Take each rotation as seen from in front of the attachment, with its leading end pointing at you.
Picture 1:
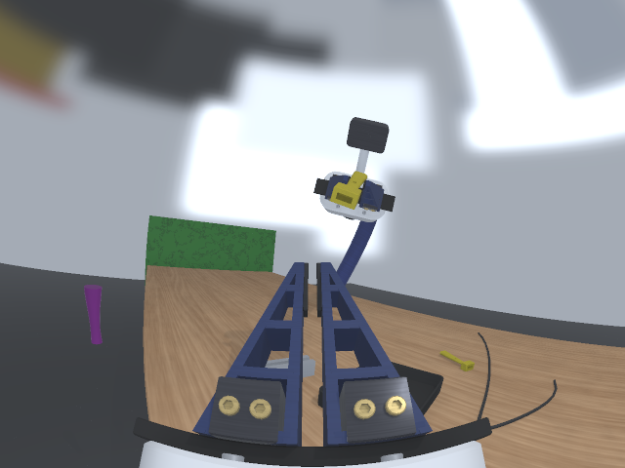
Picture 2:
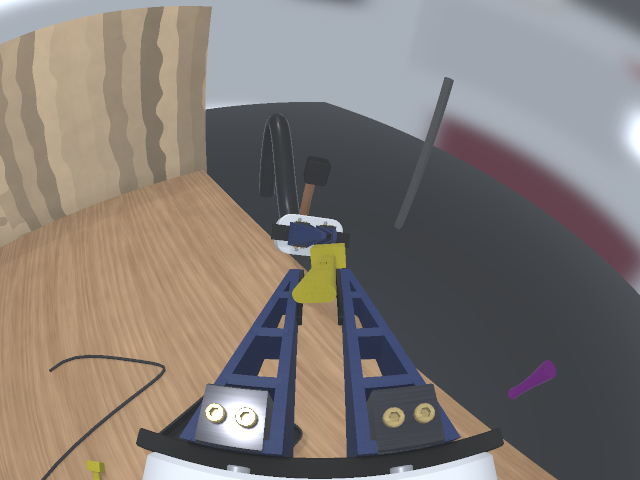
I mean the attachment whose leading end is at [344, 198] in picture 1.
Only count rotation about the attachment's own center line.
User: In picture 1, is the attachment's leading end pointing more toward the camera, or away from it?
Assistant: toward
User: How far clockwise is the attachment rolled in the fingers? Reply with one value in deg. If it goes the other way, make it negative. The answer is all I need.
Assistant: 4.7
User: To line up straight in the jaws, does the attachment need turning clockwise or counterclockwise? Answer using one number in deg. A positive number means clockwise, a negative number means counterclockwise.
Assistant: -4.7
